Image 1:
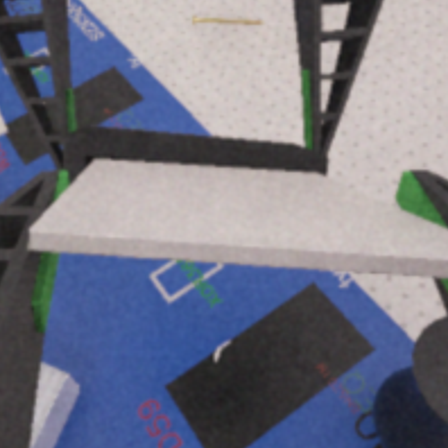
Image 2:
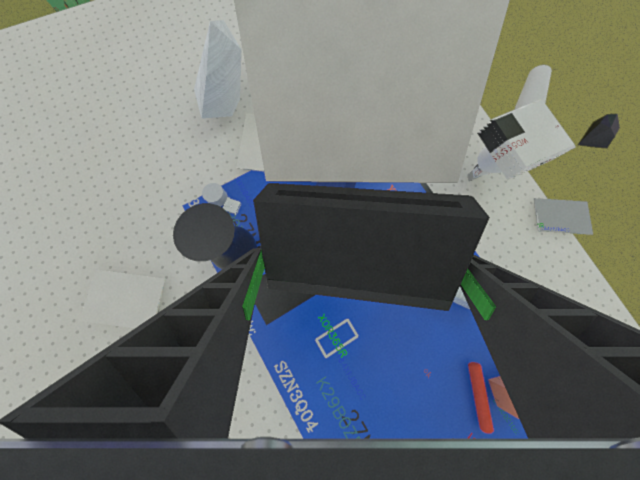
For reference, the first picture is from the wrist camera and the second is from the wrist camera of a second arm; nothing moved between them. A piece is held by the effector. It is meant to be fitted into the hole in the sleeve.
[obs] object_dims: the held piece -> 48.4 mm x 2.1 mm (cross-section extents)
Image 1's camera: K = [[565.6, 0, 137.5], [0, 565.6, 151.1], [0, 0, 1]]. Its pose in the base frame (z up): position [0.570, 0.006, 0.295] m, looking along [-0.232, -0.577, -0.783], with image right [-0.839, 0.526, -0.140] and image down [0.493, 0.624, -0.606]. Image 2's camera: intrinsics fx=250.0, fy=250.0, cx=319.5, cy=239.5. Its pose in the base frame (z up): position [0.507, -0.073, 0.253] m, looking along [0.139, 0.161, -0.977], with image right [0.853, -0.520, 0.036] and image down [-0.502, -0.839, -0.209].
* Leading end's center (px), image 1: [205, 170]
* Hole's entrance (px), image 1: [193, 173]
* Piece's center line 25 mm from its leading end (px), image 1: [220, 188]
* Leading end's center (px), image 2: [356, 180]
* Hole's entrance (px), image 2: [364, 198]
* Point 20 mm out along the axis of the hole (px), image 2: [372, 118]
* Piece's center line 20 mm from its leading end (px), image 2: [360, 91]
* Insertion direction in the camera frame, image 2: [0.00, 0.82, 0.57]
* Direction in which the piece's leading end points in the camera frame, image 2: [0.05, 0.82, 0.57]
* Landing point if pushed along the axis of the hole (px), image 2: [355, 199]
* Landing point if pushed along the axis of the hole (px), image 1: [204, 167]
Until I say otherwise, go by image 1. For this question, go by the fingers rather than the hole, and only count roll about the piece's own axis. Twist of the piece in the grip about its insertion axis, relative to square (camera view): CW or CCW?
CW
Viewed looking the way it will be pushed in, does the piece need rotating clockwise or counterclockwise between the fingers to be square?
counterclockwise
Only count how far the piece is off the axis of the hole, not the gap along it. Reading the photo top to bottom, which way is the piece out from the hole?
Toward the top
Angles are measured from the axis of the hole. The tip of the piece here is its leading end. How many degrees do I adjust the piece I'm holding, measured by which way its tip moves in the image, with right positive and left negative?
3°
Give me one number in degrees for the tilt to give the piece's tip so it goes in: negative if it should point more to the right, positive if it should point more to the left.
-3°
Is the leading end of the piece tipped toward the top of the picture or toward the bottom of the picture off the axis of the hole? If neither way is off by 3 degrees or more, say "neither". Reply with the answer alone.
neither
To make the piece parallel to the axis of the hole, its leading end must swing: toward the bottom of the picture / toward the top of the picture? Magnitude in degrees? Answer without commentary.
Up, 1 degree
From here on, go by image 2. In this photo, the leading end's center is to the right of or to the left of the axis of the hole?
Left
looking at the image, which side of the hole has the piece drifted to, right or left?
left
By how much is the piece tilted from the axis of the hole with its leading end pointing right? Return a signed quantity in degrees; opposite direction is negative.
2
